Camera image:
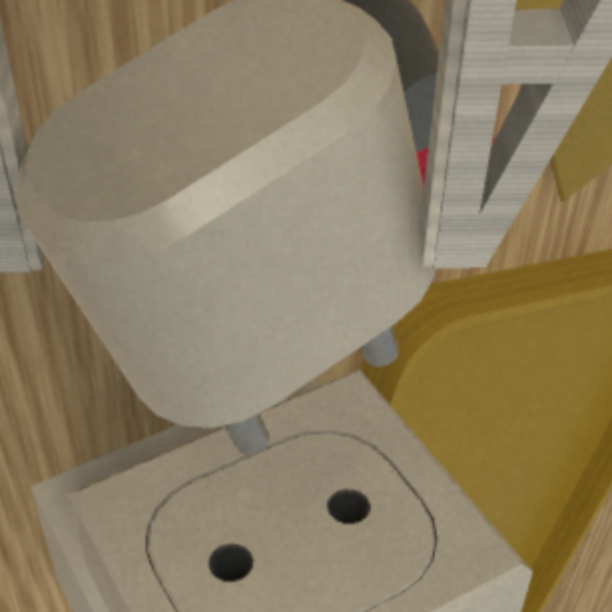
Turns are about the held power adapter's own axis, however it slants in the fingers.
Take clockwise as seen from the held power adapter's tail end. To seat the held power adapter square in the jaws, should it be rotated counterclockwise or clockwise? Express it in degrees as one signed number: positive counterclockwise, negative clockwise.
-31.4
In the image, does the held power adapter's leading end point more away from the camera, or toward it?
Away
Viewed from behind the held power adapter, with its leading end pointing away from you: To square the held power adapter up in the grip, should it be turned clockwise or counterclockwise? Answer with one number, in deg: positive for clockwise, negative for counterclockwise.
31.4
